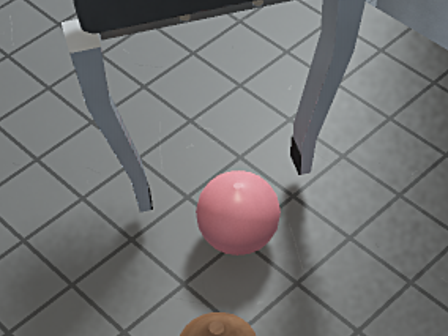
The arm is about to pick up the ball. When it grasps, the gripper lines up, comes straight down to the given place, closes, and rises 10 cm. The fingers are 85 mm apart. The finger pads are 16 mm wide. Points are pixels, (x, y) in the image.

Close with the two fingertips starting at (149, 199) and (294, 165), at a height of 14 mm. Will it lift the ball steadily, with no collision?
No.
